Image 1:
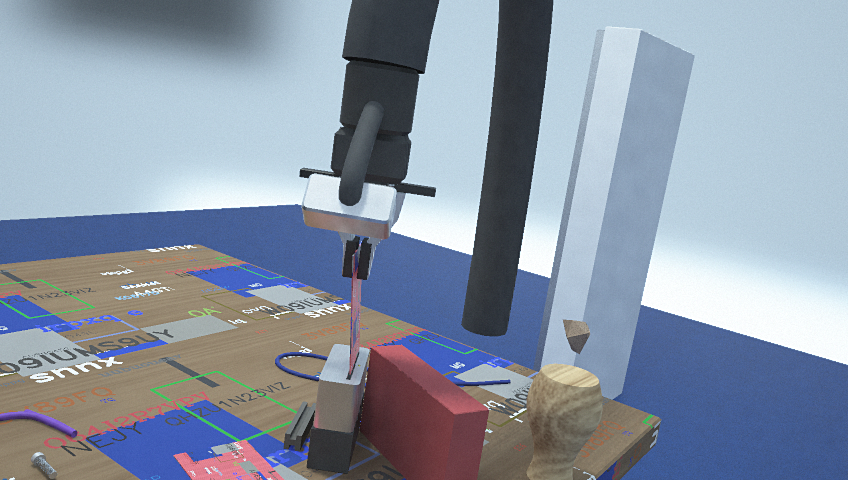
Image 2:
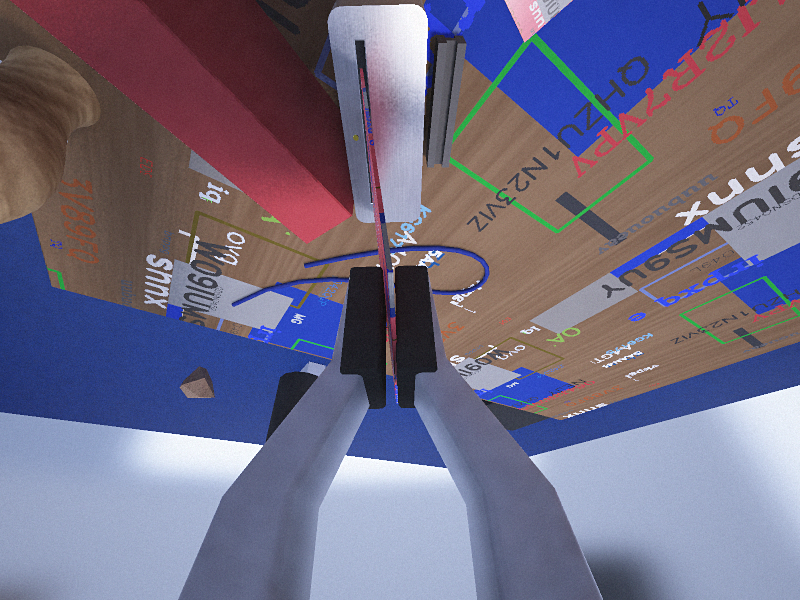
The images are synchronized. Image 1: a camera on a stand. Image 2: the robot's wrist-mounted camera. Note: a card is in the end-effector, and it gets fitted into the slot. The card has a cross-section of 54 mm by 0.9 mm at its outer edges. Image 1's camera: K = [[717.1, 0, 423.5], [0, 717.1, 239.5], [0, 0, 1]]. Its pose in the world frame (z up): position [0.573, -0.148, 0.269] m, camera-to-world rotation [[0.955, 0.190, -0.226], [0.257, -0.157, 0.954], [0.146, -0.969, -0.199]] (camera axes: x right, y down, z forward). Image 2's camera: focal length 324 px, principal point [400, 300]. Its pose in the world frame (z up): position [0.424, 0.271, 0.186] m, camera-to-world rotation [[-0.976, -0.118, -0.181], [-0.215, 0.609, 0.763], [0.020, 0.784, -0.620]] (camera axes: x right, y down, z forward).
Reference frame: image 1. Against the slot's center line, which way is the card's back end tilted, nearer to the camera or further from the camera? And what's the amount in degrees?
1° further
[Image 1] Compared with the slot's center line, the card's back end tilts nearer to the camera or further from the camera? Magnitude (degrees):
1° further
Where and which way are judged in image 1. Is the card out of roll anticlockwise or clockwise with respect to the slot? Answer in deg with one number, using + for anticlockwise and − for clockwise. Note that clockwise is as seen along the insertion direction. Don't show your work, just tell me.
0
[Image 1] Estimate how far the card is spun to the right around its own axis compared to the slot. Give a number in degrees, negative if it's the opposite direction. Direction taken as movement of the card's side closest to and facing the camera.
0
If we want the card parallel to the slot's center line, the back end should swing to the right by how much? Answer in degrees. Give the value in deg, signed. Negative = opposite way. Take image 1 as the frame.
6
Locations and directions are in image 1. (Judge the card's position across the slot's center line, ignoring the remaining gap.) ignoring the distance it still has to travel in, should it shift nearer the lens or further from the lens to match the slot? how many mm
nearer the lens, 5.6 mm
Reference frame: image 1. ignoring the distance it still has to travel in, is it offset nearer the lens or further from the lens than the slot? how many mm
further from the lens, 5.6 mm
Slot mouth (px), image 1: [353, 364]
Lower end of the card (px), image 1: [354, 361]
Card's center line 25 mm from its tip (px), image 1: [355, 329]
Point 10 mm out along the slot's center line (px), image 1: [354, 352]
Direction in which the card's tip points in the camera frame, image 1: [-0.04, 0.98, 0.19]
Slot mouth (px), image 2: [368, 137]
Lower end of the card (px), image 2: [369, 153]
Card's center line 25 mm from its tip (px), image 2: [374, 192]
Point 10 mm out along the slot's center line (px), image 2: [367, 151]
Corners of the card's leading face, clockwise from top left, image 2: [360, 73], [363, 73], [375, 209], [373, 210]
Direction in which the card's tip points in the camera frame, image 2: [-0.12, -0.78, 0.61]
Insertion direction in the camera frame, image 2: [-0.02, -0.78, 0.62]
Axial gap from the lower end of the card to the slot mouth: 0.5 mm
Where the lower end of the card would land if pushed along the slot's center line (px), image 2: [369, 152]
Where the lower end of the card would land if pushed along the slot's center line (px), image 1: [354, 362]
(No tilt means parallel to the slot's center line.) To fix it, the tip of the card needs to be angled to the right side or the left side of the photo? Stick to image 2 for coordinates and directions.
It needs to be angled to the right side.
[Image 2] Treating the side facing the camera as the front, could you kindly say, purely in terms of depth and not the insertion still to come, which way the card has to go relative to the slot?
Toward the front
